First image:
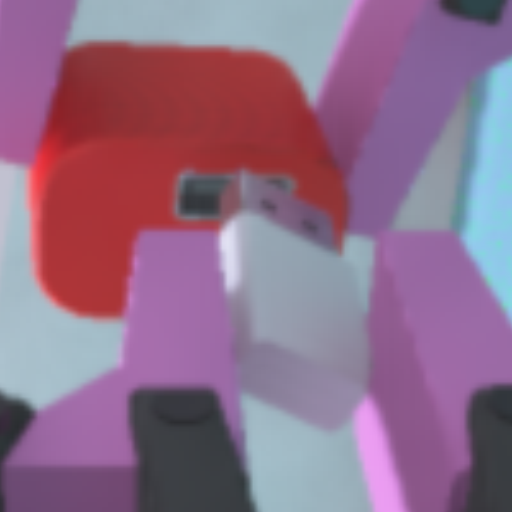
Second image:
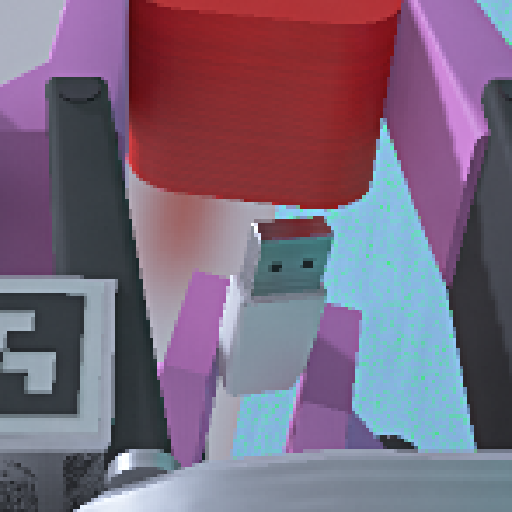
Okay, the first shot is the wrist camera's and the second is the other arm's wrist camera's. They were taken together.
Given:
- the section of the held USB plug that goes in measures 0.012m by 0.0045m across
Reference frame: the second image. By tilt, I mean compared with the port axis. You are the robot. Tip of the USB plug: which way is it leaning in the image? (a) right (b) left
a
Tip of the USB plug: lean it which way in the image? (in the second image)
Left
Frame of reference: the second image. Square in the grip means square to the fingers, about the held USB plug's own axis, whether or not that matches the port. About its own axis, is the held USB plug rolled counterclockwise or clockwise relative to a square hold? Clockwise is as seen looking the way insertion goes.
Clockwise
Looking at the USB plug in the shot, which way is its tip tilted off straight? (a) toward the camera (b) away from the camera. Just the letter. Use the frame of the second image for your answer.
a
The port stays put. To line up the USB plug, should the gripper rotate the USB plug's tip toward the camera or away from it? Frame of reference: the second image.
Rotate the tip 2° away from the camera.
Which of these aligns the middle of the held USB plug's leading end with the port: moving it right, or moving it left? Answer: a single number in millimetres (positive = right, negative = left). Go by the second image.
-3.5
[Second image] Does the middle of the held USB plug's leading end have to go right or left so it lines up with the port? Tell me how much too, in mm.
Left, 3.5 mm
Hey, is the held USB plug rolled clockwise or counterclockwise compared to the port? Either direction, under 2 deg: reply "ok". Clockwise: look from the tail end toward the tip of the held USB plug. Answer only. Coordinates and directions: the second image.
Clockwise
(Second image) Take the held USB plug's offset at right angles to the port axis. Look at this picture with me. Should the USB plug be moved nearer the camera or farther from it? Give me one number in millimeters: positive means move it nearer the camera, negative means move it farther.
-2.3 mm
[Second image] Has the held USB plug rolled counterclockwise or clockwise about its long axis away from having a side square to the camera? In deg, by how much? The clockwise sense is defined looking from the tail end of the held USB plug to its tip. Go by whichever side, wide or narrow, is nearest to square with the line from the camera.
Clockwise, 30 deg
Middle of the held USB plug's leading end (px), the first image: (275, 207)
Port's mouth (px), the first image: (233, 197)
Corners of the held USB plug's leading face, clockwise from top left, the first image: (239, 167), (331, 214), (309, 245), (218, 199)
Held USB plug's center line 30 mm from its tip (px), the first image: (294, 359)
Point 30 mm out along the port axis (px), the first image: (274, 336)
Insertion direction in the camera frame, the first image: [-0.04, -0.56, 0.83]
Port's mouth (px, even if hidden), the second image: (275, 181)
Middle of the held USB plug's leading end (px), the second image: (293, 227)
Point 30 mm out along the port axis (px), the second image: (260, 325)
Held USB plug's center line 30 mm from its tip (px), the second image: (260, 360)
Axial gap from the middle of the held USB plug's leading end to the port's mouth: 6.6 mm
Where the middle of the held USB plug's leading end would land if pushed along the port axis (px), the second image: (297, 193)
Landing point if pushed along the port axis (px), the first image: (265, 180)
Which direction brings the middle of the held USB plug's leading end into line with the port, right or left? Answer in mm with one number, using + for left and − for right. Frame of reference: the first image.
4.1
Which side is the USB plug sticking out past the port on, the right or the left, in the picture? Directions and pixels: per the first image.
right
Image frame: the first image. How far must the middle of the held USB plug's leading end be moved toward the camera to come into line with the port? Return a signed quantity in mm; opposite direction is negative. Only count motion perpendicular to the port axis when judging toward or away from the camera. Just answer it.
-0.8
